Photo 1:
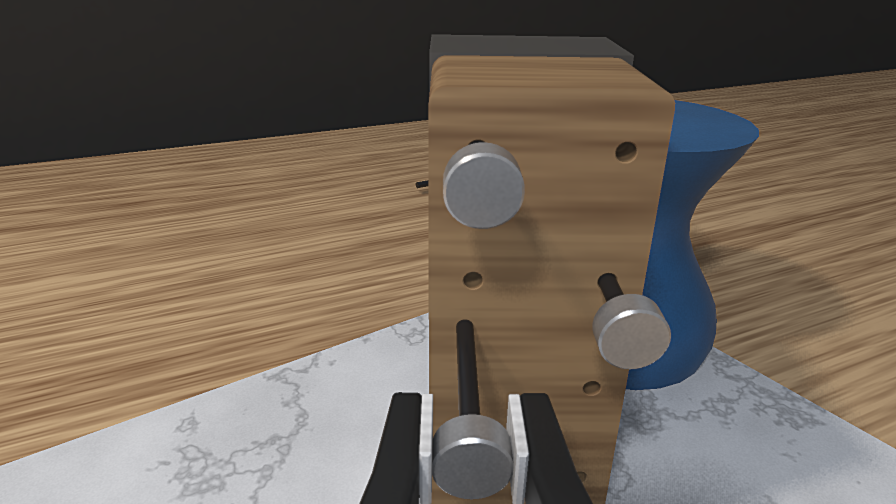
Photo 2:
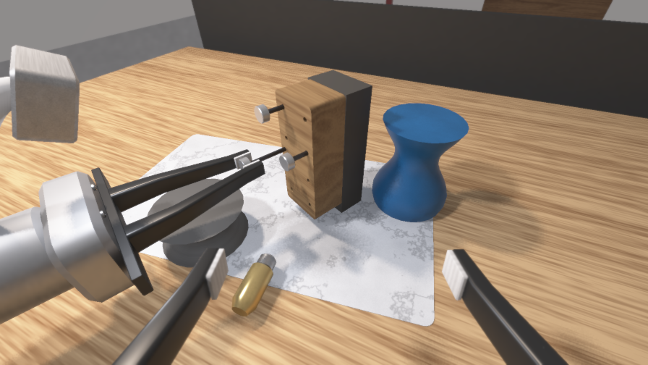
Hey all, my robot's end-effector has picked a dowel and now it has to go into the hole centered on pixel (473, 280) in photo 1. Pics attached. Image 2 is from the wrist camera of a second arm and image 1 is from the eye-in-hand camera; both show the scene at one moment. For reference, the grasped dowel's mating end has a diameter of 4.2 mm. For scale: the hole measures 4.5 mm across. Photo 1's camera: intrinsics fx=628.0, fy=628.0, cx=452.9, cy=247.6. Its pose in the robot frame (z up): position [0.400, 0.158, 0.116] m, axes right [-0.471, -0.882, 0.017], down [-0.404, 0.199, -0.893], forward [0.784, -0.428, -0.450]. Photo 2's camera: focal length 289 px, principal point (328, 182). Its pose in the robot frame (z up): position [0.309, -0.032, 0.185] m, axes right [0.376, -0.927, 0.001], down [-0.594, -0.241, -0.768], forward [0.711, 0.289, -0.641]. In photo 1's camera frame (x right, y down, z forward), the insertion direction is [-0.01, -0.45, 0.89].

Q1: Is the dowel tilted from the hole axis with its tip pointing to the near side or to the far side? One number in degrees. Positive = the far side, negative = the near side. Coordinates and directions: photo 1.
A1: 0
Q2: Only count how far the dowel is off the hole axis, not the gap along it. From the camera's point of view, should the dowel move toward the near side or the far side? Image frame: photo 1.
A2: Toward the near side.
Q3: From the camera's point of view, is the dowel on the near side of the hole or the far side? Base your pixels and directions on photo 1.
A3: The far side.
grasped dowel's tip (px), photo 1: (464, 326)
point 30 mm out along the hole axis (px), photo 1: (479, 358)
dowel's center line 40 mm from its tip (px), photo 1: (471, 449)
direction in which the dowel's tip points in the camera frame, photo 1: [-0.01, -0.45, 0.89]
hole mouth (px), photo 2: (286, 138)
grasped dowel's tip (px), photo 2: (285, 148)
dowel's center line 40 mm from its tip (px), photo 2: (247, 164)
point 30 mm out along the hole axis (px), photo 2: (258, 150)
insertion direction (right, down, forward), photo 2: [0.76, -0.42, 0.50]
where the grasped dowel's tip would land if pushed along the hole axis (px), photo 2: (286, 148)
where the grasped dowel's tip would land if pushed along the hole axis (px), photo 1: (464, 323)
